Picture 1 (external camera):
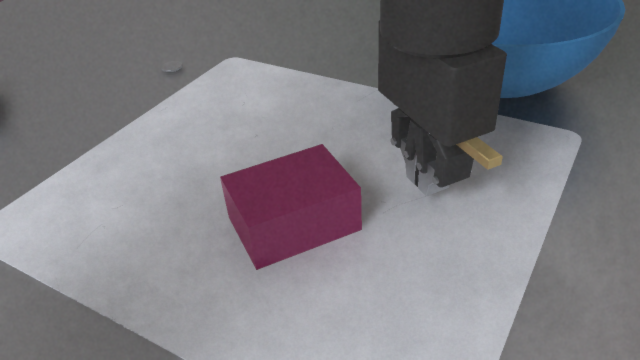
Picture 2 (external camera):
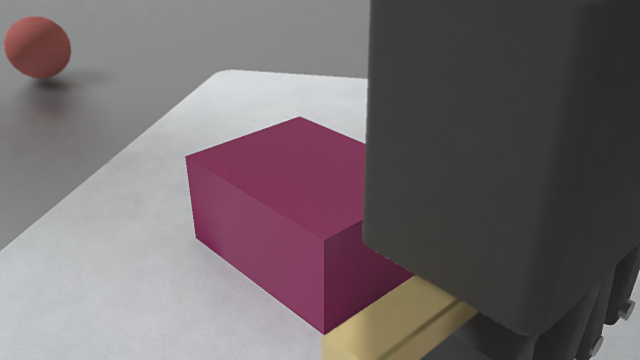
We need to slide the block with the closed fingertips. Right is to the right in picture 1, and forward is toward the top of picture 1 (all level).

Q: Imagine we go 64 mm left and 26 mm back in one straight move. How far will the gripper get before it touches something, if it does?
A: About 39 mm
